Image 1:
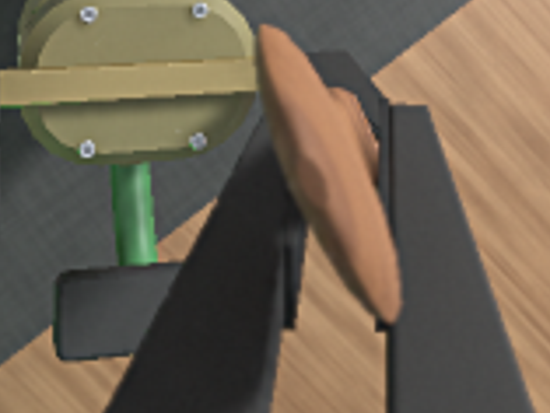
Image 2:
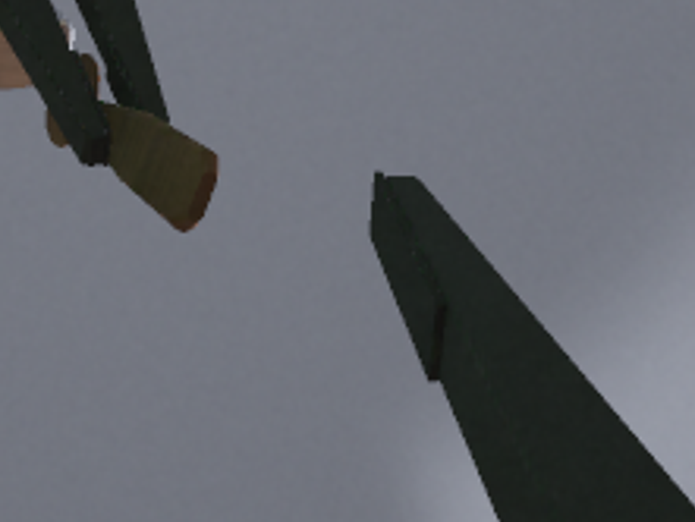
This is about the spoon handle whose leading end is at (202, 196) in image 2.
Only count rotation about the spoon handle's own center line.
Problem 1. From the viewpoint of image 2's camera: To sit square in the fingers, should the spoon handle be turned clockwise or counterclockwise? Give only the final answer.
Counterclockwise
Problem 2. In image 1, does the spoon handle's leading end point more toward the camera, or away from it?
Away
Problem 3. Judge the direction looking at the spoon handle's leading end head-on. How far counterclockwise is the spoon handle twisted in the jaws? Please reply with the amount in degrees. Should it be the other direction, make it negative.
-26.4
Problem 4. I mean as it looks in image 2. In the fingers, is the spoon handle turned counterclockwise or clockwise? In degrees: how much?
26.4 degrees clockwise
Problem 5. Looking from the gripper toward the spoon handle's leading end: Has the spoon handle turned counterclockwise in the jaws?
Yes
